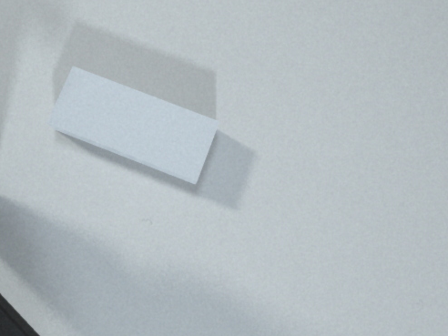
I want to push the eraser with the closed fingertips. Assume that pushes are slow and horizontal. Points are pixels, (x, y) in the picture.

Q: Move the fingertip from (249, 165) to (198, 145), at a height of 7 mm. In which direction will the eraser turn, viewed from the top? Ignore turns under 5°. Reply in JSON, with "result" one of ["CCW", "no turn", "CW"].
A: {"result": "no turn"}

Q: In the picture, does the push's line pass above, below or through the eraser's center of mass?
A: Through it

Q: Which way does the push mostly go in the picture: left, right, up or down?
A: left
